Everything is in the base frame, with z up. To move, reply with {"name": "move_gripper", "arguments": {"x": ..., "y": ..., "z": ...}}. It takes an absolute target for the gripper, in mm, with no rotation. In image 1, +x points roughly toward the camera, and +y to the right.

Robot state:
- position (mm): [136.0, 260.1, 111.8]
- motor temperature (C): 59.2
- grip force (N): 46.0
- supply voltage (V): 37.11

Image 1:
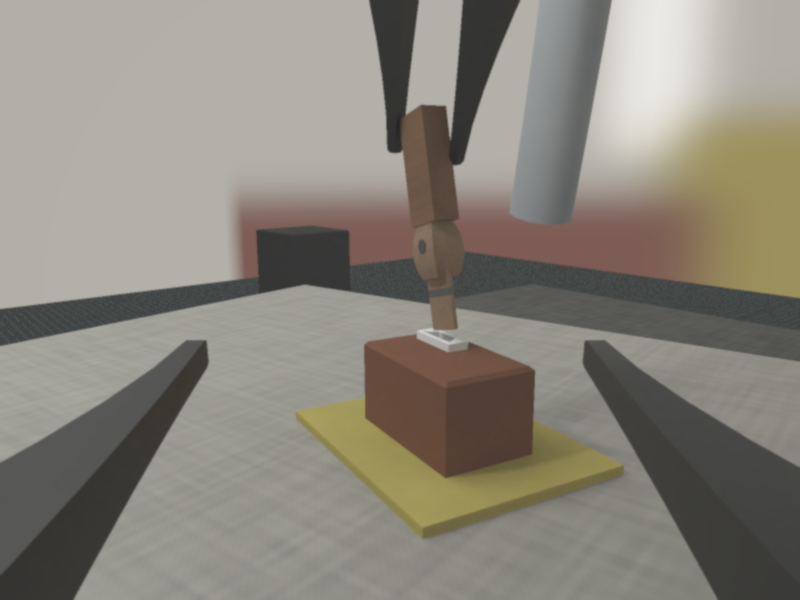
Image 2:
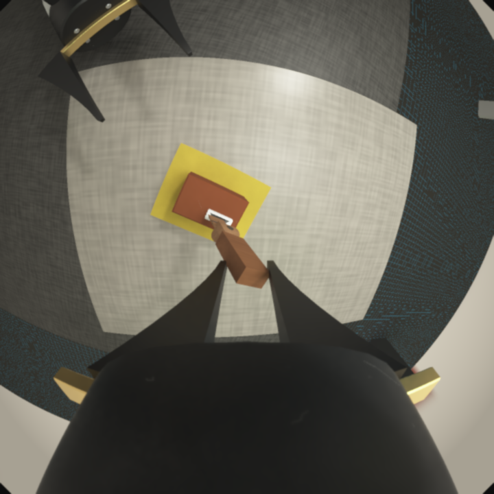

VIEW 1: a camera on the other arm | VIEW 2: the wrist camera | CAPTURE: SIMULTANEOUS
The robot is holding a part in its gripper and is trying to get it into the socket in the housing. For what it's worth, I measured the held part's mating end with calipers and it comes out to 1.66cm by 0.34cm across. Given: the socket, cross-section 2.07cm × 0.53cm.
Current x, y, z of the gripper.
[136.0, 260.1, 111.8]
